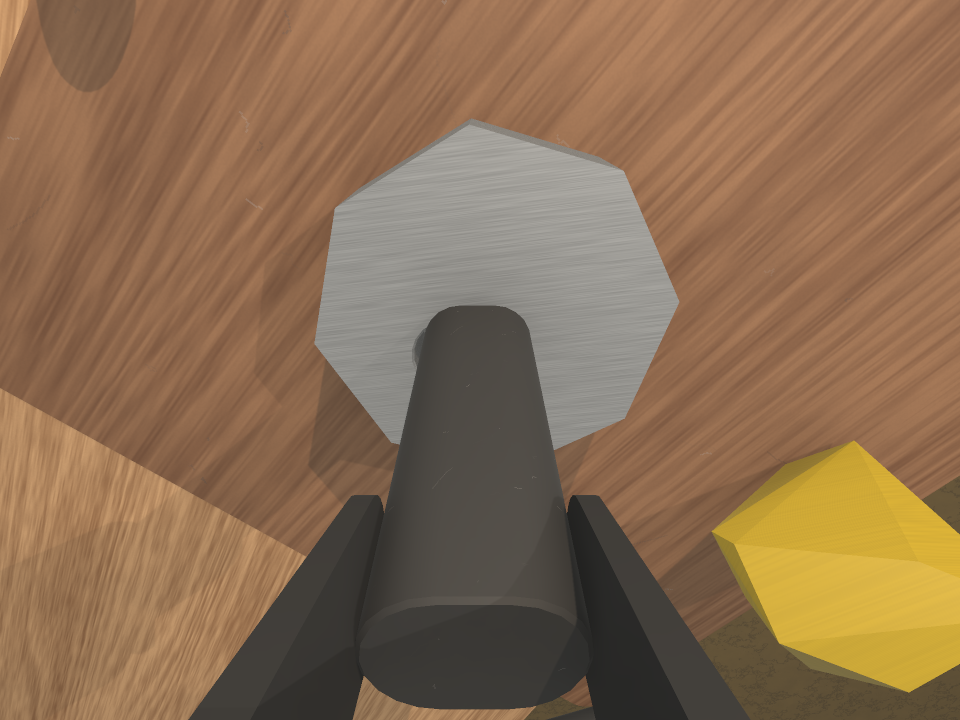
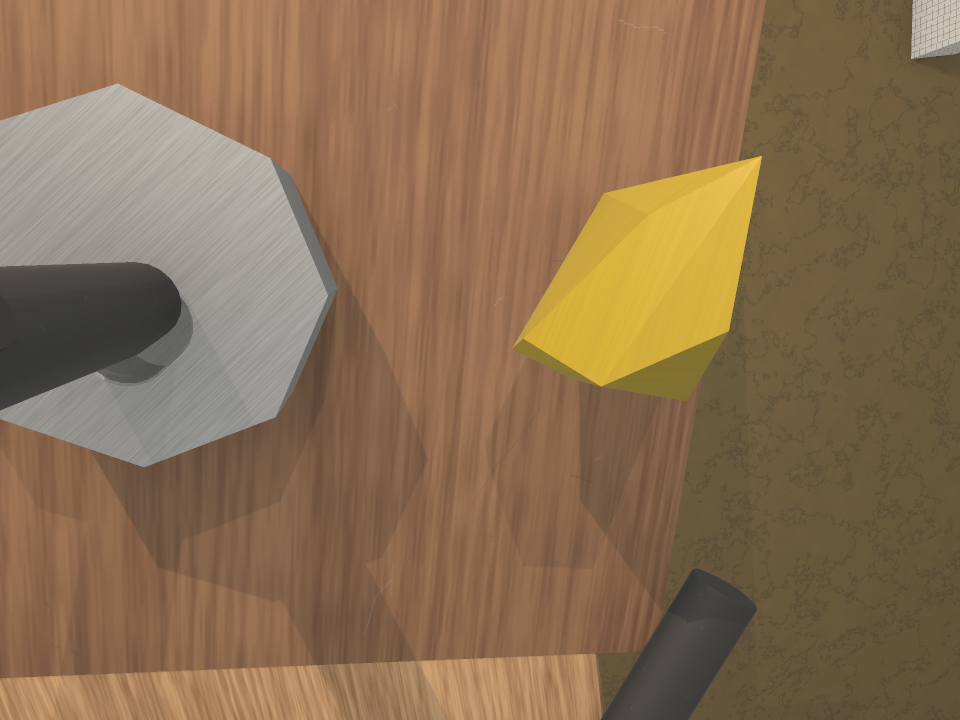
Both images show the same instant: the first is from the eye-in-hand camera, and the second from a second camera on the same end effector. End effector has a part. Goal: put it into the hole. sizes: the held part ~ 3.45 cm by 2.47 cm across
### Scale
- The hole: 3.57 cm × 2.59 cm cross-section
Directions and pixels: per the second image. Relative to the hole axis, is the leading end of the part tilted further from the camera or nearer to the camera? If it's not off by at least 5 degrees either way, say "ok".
ok
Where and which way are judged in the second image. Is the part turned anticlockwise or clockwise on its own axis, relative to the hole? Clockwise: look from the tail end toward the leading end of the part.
clockwise
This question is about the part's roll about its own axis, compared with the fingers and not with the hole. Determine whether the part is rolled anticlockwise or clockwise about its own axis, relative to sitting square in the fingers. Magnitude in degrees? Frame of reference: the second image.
0 degrees
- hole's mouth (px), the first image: [466, 355]
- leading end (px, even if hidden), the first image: [477, 339]
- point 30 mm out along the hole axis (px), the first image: [464, 401]
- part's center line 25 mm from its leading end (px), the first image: [477, 376]
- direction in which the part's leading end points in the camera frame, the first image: [0.00, -0.45, 0.89]
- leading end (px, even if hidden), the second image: [126, 311]
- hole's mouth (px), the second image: [135, 334]
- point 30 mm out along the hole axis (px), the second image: [84, 350]
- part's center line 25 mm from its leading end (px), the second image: [83, 321]
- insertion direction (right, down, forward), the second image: [-0.17, -0.19, 0.97]
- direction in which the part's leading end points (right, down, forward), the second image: [-0.17, -0.19, 0.97]
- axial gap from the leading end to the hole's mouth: 2 mm
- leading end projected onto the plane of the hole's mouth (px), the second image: [129, 310]
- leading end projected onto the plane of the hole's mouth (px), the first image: [477, 337]
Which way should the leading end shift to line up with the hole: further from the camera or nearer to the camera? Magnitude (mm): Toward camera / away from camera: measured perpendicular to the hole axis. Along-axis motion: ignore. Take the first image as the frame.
7 mm further
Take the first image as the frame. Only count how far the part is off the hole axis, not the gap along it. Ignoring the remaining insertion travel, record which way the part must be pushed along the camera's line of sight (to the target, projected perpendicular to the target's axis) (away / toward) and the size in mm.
Away, 7 mm
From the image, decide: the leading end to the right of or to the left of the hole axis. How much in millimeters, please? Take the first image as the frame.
3 mm right
